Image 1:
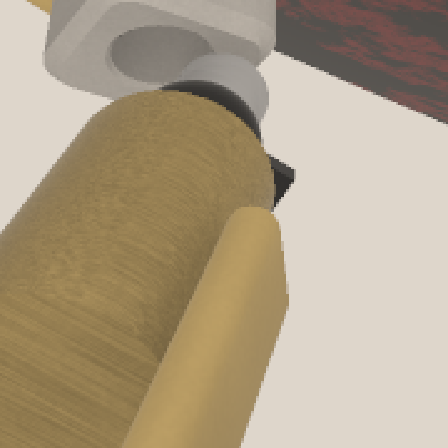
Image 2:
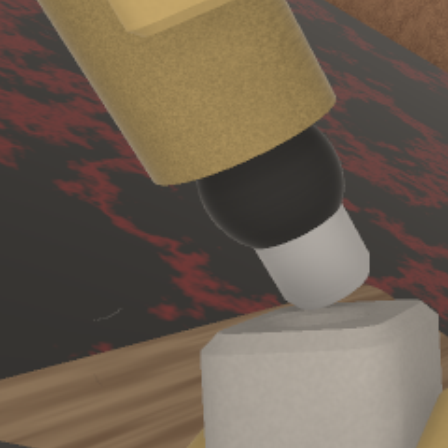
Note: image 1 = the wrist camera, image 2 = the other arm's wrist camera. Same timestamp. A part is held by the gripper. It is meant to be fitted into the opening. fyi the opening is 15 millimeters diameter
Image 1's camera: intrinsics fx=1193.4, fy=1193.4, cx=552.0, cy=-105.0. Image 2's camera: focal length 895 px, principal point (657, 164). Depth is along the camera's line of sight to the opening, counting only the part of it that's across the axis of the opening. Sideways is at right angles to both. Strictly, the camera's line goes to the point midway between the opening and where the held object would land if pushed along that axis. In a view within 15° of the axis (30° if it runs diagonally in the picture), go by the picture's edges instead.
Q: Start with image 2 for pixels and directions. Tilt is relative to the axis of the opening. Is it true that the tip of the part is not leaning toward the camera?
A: Yes
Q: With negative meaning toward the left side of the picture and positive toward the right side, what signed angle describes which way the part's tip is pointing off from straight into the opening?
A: +23°
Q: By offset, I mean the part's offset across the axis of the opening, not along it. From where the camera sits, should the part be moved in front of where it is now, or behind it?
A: in front
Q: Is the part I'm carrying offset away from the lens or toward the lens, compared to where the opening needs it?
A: It's offset away from the lens.
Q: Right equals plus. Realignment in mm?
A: -2 mm
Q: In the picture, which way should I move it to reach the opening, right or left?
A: left
